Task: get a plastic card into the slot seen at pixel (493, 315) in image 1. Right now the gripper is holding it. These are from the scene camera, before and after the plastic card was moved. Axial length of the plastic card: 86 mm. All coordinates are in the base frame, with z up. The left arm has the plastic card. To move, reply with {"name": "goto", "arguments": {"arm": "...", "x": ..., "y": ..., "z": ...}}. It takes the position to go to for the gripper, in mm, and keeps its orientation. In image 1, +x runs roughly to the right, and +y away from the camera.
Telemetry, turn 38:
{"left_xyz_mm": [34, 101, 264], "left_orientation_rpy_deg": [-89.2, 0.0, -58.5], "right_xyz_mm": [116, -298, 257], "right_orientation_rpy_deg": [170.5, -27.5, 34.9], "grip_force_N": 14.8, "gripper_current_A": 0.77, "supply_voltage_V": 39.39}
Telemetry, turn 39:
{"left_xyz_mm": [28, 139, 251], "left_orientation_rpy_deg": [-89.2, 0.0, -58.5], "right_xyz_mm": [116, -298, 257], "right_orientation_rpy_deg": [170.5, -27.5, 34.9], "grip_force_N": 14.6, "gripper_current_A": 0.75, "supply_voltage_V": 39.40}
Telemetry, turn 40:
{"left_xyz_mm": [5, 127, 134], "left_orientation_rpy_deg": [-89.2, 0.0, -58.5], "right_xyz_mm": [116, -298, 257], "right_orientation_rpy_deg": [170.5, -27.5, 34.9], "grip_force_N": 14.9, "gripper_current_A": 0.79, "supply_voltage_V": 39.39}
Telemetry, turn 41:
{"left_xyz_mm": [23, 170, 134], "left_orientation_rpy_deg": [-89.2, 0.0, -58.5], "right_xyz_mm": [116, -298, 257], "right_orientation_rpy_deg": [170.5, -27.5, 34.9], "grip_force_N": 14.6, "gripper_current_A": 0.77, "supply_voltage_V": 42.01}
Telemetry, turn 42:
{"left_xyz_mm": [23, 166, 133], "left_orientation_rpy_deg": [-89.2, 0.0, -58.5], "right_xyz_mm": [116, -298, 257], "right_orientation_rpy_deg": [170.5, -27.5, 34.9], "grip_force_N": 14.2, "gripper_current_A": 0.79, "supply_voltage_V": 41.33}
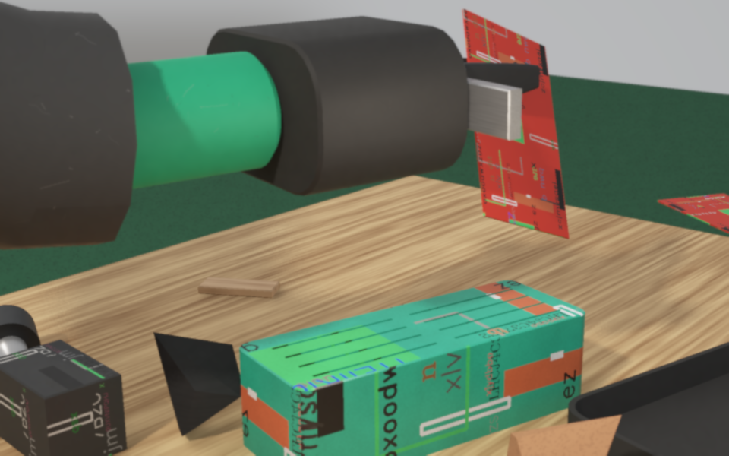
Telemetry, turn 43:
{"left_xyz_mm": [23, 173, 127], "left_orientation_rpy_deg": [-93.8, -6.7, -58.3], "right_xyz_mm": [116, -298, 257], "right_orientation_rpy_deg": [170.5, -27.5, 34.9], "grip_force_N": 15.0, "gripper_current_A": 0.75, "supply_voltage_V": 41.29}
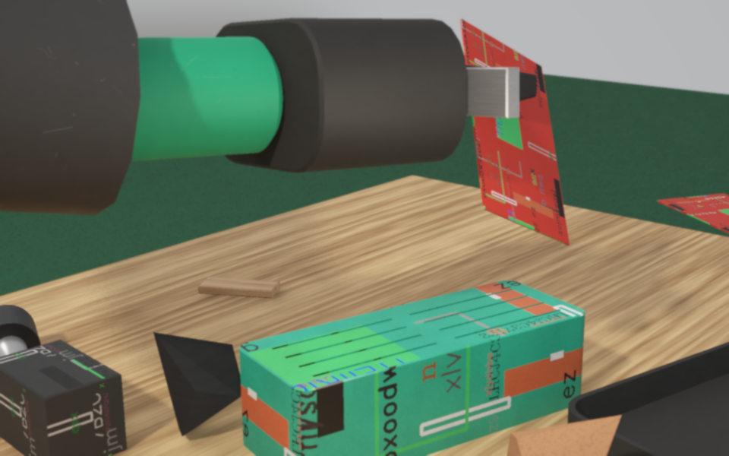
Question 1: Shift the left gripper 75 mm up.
{"name": "goto", "arguments": {"arm": "left", "x": 23, "y": 173, "z": 202}}

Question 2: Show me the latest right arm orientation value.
[170.5, -27.5, 34.9]
